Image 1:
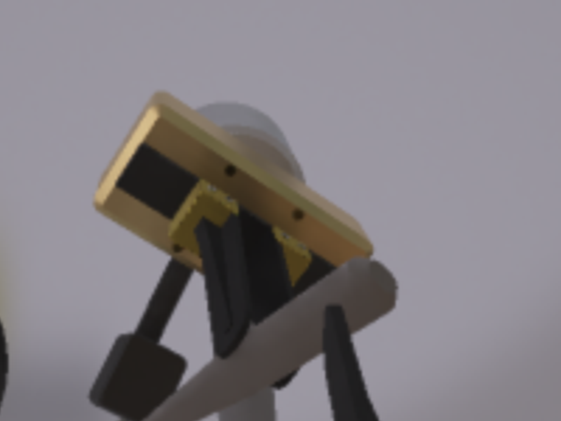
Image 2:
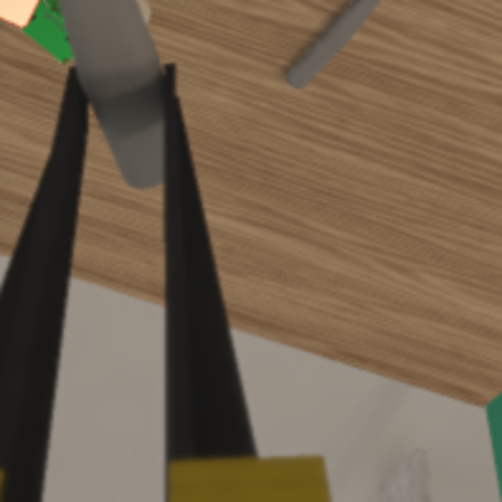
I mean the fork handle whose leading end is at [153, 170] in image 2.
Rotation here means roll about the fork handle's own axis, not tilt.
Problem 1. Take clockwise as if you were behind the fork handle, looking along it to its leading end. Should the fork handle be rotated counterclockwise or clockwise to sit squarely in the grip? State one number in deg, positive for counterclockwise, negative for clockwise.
-15
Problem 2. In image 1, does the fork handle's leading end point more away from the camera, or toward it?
Toward
